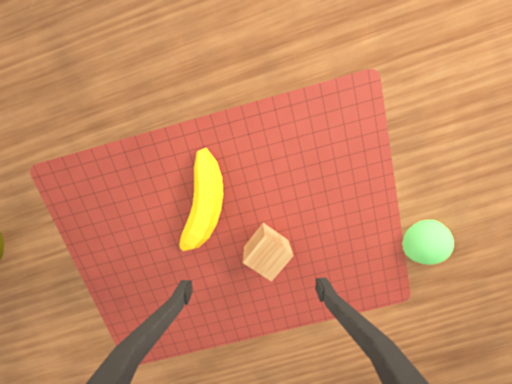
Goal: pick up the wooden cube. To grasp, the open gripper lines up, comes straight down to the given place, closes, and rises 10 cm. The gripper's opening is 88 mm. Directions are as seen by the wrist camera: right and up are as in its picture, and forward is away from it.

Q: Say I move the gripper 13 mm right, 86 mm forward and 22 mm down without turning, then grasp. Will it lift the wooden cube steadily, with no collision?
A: No
